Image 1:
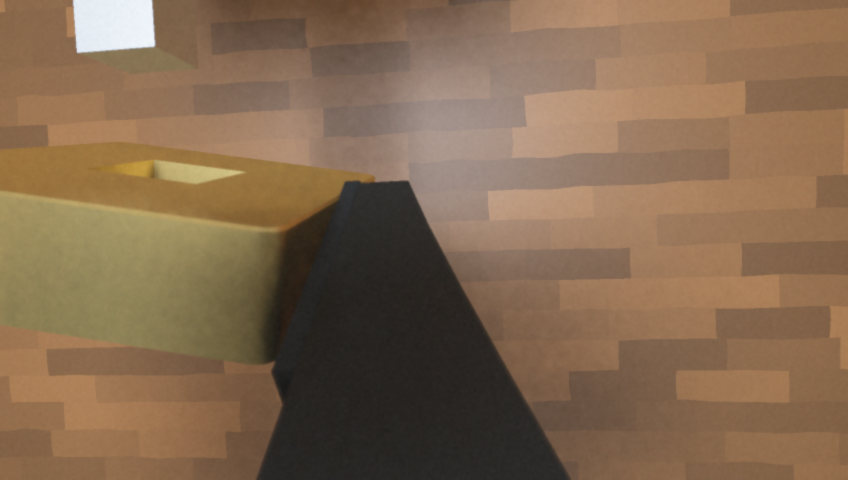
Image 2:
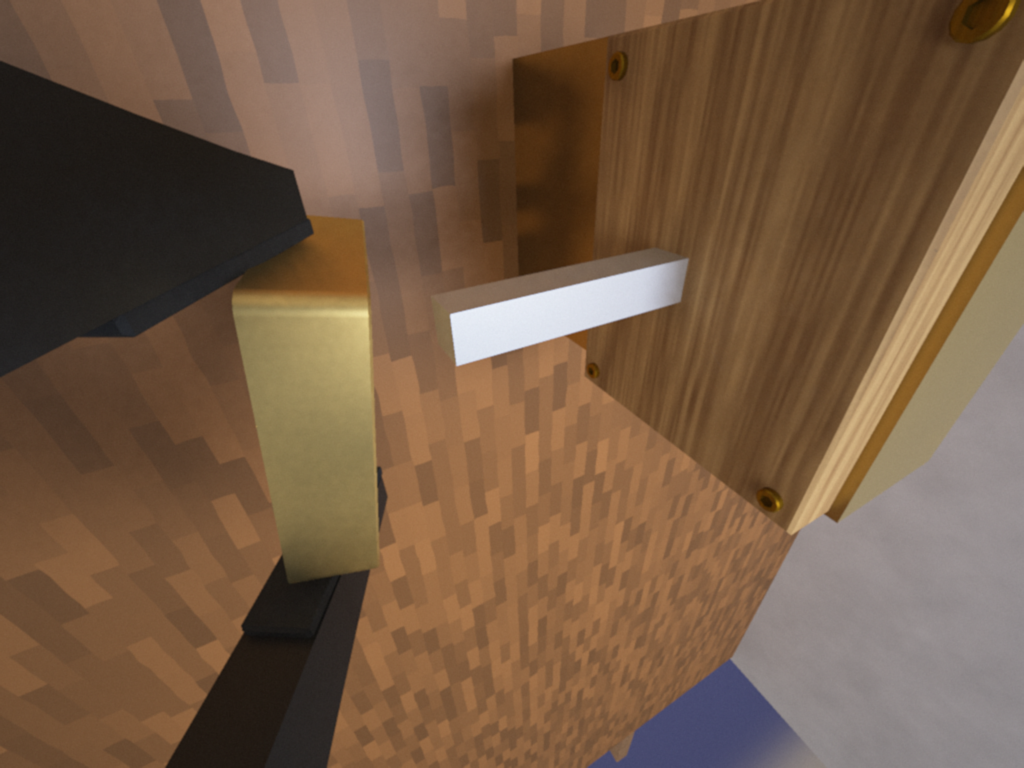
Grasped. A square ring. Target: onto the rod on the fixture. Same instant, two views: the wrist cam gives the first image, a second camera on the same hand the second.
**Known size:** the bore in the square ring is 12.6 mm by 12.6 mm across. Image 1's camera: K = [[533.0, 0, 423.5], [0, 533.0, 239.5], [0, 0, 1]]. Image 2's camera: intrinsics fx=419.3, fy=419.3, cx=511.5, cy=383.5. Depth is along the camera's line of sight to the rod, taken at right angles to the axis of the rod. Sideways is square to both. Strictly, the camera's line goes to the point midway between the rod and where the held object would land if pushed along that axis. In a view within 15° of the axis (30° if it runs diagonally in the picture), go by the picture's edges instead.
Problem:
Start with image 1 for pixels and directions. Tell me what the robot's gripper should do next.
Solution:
Swing the square ring's back end 3 degrees right and 14 degrees toward the camera, pivoting on its leading end. Shift the square ring 2.6 mm left and 3.8 mm away from the camera. Then guide it straight on.
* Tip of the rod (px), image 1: [141, 61]
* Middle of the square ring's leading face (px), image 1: [172, 170]
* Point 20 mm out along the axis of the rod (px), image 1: [152, 225]
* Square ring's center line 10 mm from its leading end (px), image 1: [172, 251]
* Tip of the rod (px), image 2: [443, 330]
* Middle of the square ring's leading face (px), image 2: [371, 378]
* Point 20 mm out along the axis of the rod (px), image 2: [320, 361]
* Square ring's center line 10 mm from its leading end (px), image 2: [302, 380]
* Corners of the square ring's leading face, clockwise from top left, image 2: [363, 217], [370, 298], [380, 573], [371, 412]
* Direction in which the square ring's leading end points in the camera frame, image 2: [0.94, -0.04, 0.33]
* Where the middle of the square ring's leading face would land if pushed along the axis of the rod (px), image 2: [450, 356]
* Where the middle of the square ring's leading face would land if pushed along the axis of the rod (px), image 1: [165, 54]
